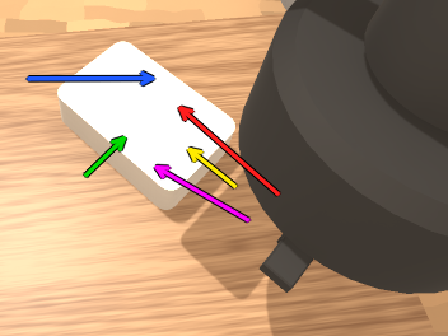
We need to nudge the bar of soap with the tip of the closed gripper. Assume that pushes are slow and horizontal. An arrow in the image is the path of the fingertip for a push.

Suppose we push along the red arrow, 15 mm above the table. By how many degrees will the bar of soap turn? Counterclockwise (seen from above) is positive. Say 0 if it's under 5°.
16
